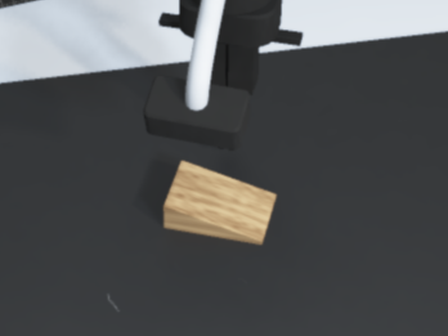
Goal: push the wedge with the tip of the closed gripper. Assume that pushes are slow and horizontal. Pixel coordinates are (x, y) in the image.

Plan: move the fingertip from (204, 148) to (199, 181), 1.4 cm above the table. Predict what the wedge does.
It slides, and turns counterclockwise by about 10° (seen from above).
